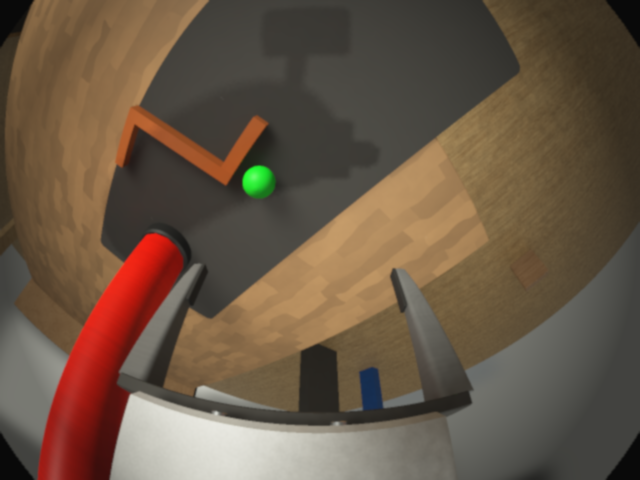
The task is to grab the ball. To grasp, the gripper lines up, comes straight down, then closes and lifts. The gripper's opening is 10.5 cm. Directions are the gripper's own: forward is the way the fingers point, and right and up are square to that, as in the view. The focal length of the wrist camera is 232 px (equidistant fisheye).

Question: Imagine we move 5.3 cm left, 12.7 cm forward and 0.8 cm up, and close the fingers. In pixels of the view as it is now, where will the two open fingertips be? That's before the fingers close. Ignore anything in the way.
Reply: (207, 175) and (306, 172)

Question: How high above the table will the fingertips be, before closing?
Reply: 3.0 cm

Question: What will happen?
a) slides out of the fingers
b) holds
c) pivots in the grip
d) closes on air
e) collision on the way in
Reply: d

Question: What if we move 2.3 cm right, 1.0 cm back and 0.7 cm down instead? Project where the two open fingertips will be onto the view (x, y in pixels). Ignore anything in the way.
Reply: (241, 291) and (428, 292)

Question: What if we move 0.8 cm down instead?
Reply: (210, 277) and (387, 281)

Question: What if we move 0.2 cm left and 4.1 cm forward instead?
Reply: (225, 227) and (374, 230)

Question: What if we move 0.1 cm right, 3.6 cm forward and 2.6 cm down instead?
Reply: (233, 259) and (373, 262)
